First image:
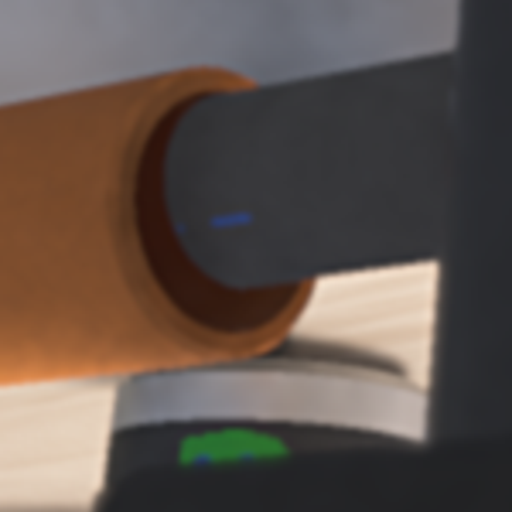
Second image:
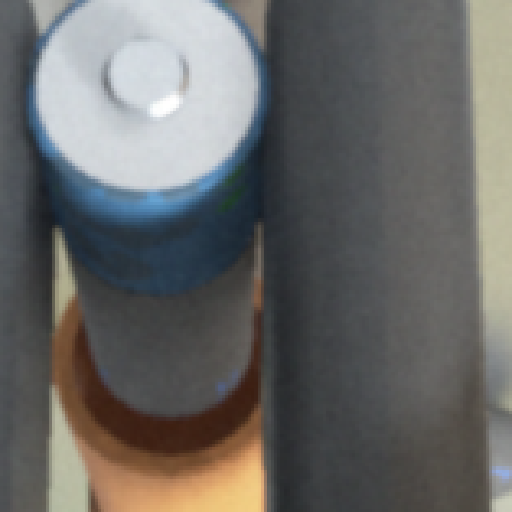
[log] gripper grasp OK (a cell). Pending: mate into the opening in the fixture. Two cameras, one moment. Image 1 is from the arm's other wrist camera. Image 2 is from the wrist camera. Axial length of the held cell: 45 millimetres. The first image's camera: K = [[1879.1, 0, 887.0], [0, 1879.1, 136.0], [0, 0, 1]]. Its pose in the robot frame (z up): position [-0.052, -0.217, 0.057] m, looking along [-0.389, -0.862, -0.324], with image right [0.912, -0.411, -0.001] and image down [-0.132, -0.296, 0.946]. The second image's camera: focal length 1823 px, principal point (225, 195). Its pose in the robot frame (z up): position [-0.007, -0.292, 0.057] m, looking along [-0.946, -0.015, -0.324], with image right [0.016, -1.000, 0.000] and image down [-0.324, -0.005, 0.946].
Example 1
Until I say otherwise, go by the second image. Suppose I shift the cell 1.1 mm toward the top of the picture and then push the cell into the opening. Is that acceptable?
No. That move goes the wrong way. Move the cell 1.1 mm toward the bottom of the picture. Then slide it straight in.
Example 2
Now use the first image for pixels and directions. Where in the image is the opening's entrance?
(229, 211)
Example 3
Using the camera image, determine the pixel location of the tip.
(233, 190)
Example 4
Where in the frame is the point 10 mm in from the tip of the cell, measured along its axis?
(382, 166)
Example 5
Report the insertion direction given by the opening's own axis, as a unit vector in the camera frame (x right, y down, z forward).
[-0.91, 0.14, 0.40]
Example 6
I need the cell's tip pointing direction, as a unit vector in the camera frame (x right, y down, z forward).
[-0.91, 0.13, 0.40]
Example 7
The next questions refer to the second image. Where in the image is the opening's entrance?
(172, 356)
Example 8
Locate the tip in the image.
(172, 339)
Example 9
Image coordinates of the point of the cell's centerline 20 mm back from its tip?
(163, 250)
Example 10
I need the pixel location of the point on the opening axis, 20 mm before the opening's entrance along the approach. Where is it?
(162, 269)
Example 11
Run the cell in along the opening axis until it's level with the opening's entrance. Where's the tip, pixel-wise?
(172, 340)
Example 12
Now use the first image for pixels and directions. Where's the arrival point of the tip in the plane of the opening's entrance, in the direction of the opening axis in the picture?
(231, 191)
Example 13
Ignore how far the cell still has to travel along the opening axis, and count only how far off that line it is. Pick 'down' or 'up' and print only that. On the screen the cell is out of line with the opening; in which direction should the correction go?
down
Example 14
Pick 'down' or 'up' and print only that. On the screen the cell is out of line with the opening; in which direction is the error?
up
